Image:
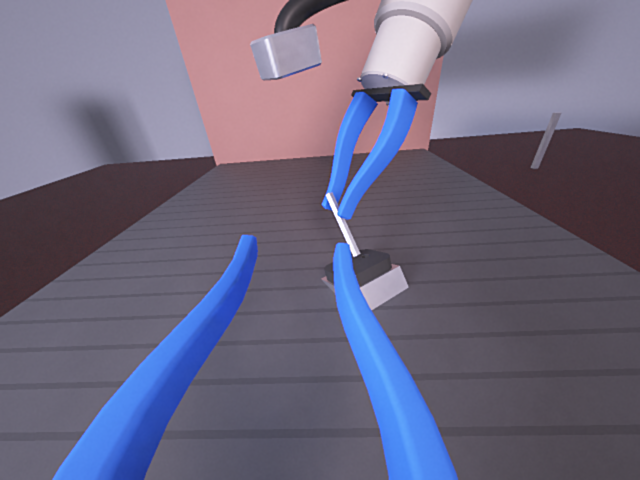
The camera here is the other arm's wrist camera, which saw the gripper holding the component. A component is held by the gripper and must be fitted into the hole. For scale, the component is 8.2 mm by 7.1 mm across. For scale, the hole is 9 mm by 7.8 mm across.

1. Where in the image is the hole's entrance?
(365, 256)
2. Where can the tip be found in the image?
(357, 255)
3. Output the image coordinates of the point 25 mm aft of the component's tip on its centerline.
(347, 233)
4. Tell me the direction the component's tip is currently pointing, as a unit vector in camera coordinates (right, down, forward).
[0.40, 0.91, -0.11]
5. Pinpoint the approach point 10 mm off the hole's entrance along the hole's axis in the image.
(363, 247)
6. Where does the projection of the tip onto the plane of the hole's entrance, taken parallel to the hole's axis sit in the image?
(357, 257)
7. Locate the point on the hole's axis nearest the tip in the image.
(364, 253)
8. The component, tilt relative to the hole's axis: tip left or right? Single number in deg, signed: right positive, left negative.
+11
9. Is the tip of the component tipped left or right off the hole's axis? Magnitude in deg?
11 deg right
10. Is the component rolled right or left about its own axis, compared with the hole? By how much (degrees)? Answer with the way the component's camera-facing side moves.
Unclear from this view: probably between 34 deg left and 24 deg right. A closer look or another angle would help.
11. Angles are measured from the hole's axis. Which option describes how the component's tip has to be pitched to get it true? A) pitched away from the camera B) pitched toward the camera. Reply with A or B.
A
